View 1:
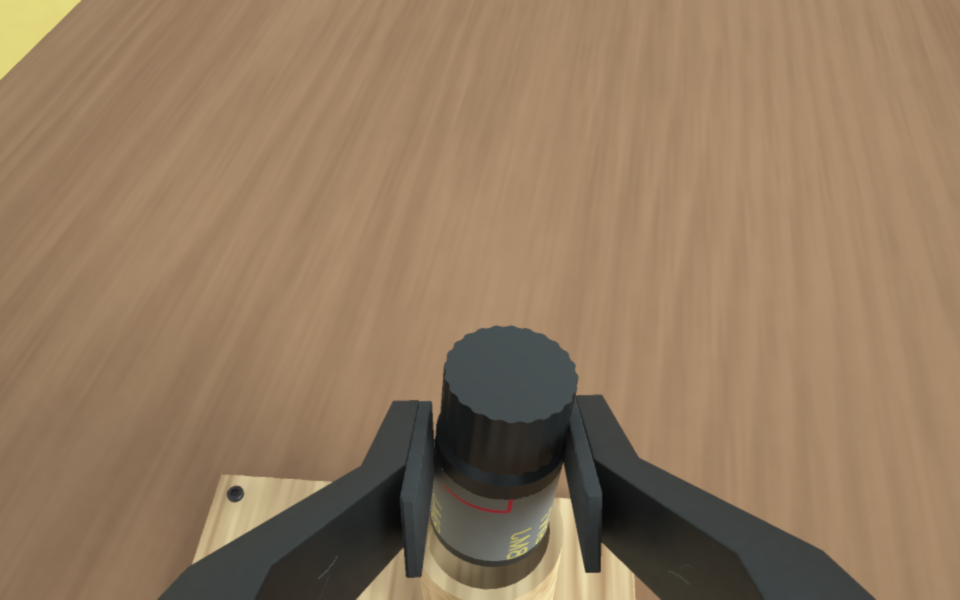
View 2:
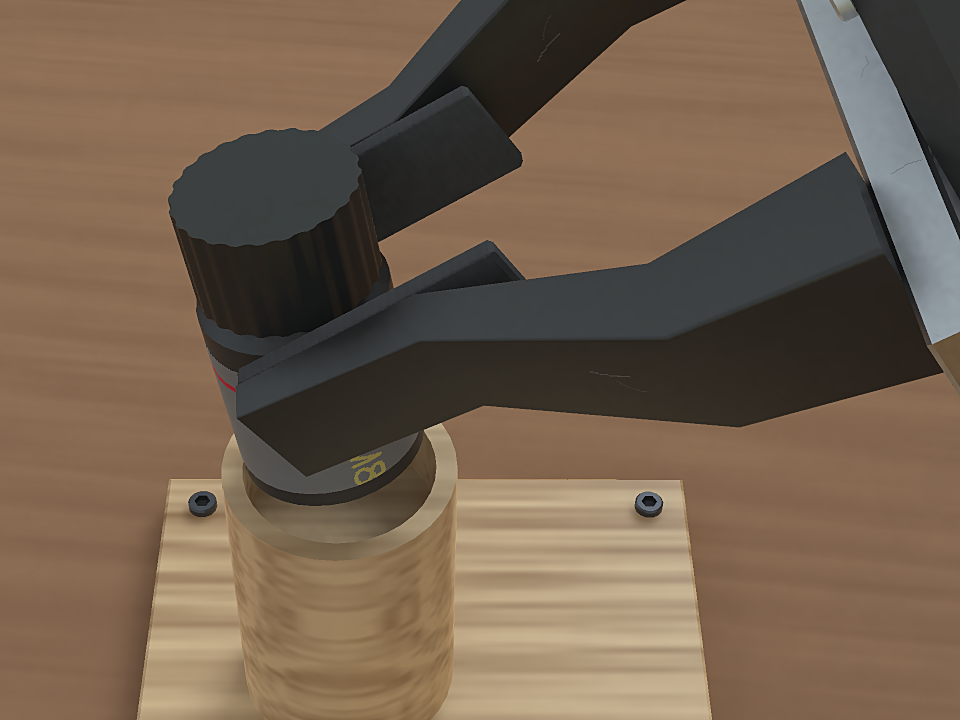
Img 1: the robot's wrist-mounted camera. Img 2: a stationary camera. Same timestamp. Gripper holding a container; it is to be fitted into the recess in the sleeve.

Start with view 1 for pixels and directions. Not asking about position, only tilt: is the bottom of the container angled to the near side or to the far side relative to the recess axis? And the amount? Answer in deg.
Near side, 9.0°
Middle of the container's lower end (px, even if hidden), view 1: (487, 519)
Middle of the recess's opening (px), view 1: (487, 527)
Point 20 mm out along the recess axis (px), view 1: (487, 475)
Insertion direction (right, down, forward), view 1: [0.01, 0.65, 0.76]
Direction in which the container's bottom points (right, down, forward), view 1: [-0.08, 0.76, 0.65]
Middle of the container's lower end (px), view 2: (336, 451)
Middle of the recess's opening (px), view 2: (339, 466)
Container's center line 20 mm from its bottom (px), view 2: (301, 321)
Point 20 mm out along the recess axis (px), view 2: (333, 348)
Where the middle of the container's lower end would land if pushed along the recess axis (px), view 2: (337, 467)
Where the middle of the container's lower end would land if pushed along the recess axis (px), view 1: (487, 526)
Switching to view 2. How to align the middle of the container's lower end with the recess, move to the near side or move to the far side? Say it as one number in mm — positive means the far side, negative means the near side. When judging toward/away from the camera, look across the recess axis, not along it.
0.0
